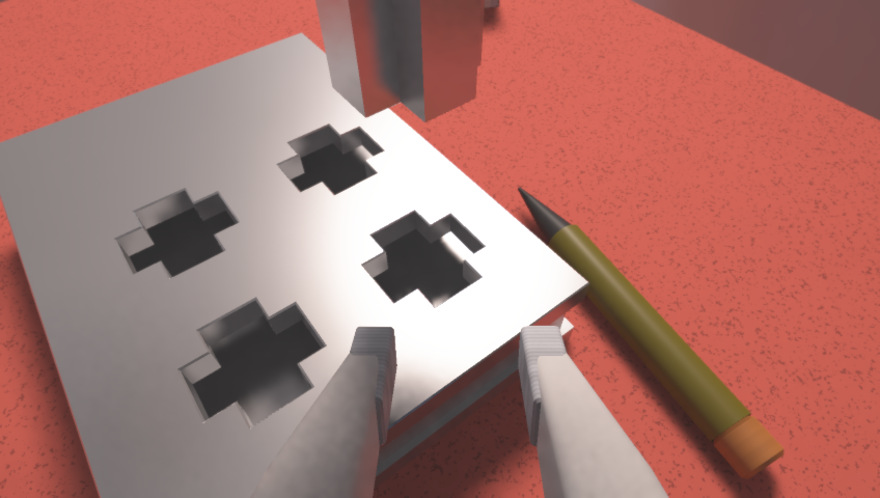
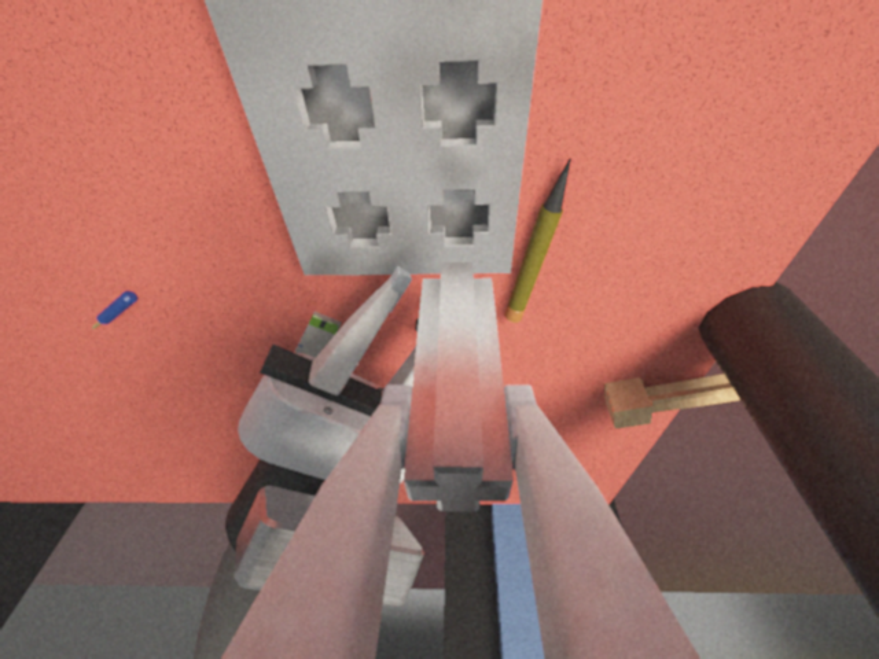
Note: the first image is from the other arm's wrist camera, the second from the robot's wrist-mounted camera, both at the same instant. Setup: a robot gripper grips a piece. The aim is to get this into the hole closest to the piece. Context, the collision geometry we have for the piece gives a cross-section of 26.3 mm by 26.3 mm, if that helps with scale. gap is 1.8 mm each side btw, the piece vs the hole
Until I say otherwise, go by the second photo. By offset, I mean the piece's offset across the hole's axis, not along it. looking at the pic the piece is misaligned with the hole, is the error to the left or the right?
to the left
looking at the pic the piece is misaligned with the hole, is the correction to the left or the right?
to the right
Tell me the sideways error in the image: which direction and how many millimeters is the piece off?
Left, 1.2 mm
